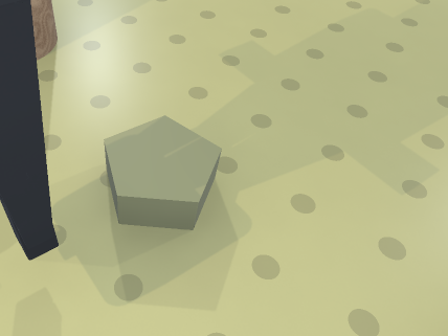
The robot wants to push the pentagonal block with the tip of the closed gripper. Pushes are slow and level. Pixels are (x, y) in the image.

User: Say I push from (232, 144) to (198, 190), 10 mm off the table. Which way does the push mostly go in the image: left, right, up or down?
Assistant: down

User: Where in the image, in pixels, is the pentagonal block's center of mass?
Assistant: (160, 173)

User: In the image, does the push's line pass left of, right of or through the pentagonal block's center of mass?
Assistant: Right of it

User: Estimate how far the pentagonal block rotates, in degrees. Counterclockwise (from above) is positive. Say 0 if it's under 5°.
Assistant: -34
